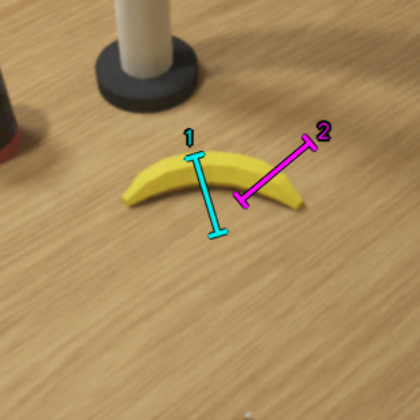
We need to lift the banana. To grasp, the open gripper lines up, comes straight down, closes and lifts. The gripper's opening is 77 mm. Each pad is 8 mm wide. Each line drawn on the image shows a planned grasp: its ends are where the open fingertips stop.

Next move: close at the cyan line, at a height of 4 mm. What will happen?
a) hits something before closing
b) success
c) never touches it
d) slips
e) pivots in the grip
b
